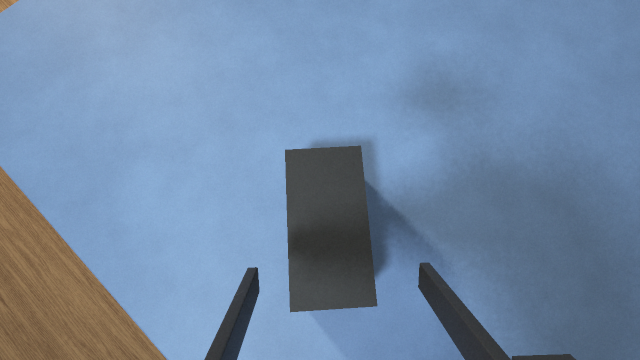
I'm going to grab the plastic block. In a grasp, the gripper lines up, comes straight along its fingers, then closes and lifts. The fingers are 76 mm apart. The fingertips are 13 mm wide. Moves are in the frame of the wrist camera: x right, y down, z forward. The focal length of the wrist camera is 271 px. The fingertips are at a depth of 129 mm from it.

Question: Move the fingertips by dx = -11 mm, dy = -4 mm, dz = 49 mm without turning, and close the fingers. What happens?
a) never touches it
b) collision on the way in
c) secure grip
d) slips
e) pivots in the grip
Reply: c

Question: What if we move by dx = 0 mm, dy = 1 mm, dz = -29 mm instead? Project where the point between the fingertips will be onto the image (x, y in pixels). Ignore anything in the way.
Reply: (344, 307)

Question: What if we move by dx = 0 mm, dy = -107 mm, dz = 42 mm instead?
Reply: (334, 83)
